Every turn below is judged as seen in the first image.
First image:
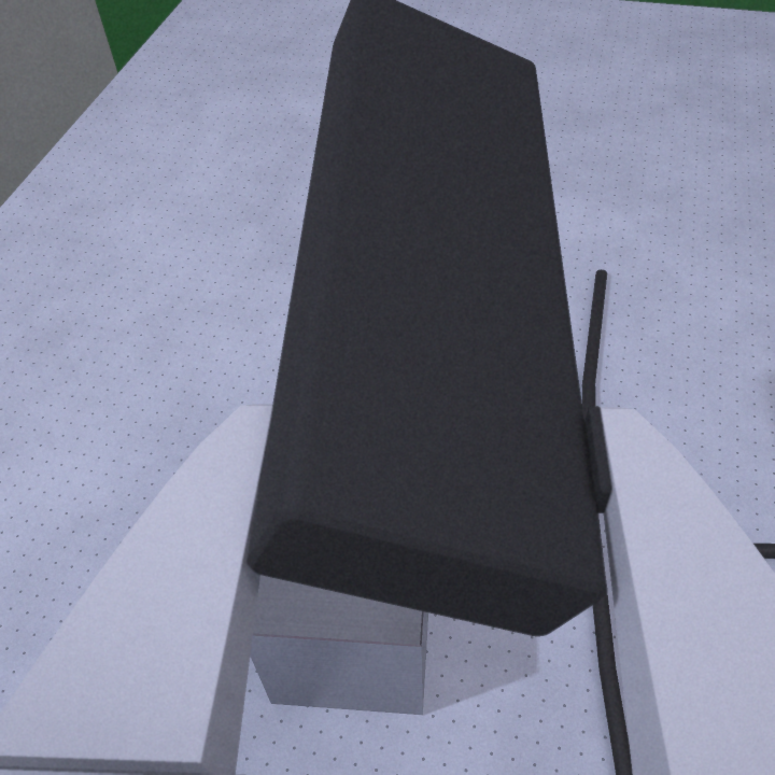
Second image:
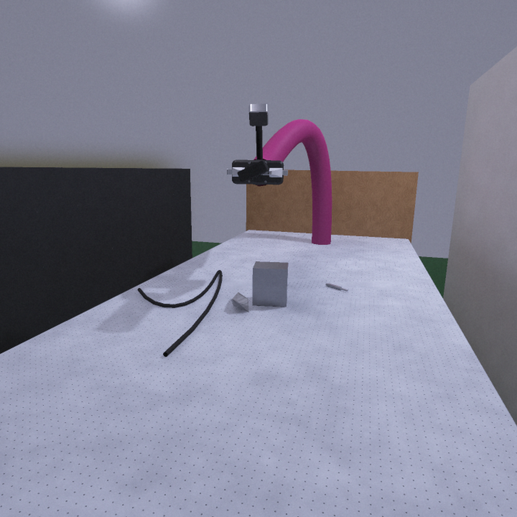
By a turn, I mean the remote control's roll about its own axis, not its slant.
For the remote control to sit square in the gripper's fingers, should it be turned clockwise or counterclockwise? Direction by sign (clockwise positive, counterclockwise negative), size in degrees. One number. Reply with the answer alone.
-25.5
